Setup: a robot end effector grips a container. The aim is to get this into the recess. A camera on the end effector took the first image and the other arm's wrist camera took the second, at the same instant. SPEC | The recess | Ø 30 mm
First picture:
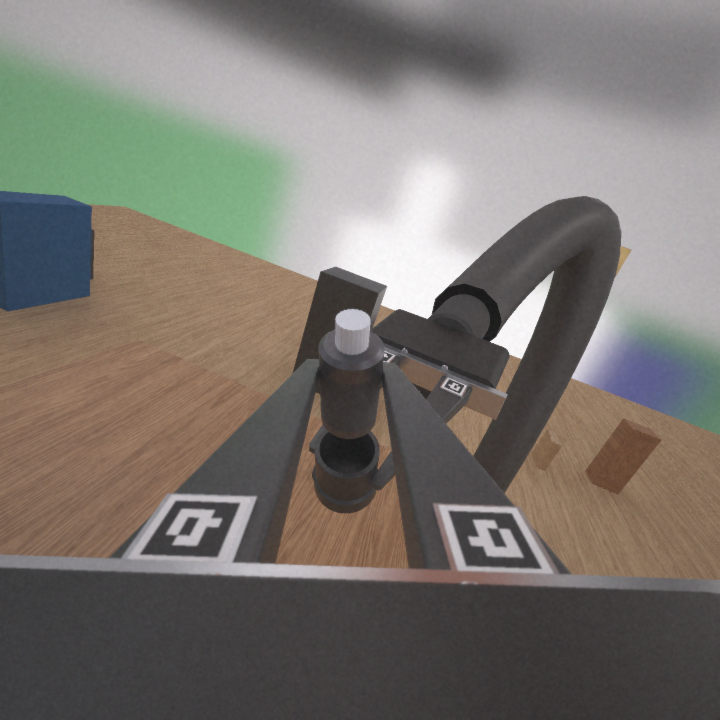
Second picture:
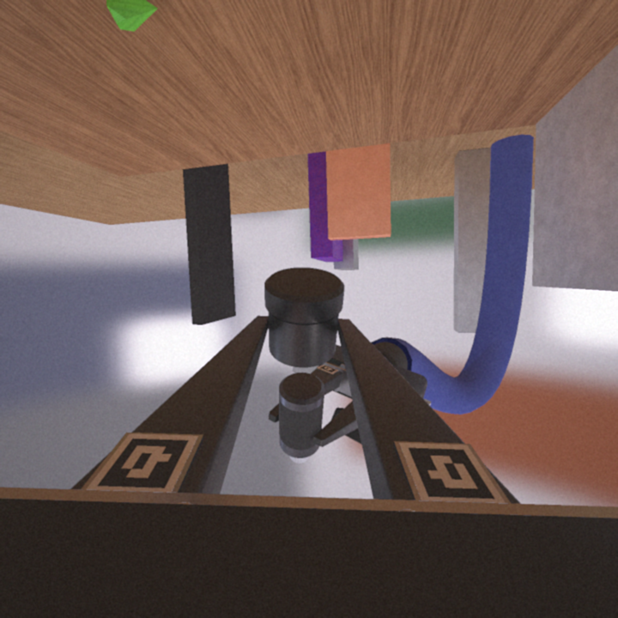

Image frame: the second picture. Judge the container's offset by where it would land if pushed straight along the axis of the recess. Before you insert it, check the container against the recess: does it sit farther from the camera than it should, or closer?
Farther
